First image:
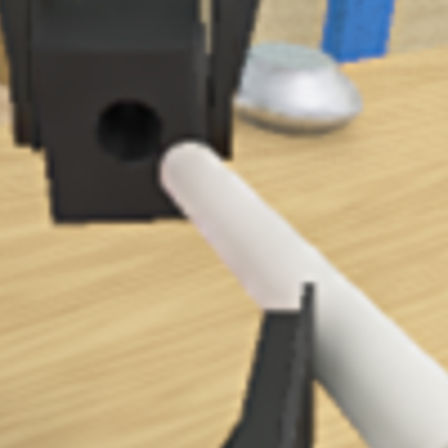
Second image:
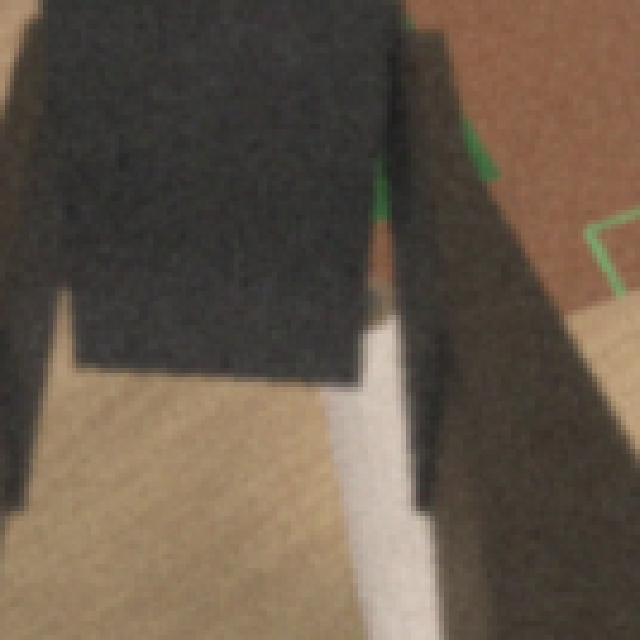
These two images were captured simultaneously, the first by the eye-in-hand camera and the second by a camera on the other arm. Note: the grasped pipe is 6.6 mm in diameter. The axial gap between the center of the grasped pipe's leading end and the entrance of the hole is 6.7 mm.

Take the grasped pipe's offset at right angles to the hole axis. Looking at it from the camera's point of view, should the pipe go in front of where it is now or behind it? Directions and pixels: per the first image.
front

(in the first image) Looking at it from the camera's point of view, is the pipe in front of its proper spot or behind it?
behind

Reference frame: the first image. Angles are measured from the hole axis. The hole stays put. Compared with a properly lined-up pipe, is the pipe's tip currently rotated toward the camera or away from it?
The tip is rotated 11.7° away from the camera.

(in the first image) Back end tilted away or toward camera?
toward

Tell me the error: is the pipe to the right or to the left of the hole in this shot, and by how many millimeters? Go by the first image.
To the right, 7.4 millimeters

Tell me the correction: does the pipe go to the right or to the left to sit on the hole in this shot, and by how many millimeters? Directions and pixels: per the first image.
To the left, 7.4 millimeters

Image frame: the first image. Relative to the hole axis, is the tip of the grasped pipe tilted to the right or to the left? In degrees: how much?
7.9° left

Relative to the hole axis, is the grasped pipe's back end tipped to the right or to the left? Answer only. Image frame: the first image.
Right
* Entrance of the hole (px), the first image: (129, 132)
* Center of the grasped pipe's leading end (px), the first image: (190, 172)
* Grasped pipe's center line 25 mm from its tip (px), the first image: (225, 210)
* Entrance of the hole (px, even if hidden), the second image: (253, 264)
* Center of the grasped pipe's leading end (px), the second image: (353, 305)
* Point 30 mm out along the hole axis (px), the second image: (250, 519)
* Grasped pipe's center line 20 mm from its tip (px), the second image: (386, 506)
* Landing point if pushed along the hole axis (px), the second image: (358, 241)
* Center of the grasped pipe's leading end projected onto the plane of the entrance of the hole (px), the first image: (192, 153)

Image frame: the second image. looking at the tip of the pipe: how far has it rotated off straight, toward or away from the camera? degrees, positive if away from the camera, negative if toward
+10.2°

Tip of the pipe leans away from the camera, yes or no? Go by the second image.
Yes
